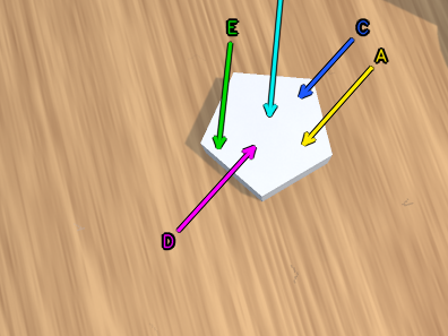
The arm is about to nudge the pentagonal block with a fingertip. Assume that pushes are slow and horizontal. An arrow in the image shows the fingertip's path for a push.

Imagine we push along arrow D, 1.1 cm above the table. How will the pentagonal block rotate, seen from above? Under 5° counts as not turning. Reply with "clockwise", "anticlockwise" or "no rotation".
no rotation
